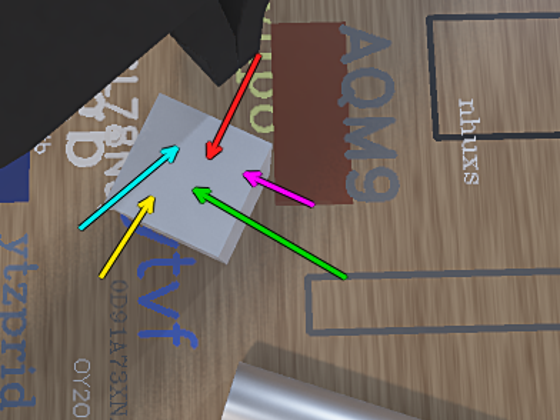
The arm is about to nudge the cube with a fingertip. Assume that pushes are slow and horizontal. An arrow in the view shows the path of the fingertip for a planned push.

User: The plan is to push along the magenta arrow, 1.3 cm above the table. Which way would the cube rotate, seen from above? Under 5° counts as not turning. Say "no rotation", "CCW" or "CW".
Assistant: CCW
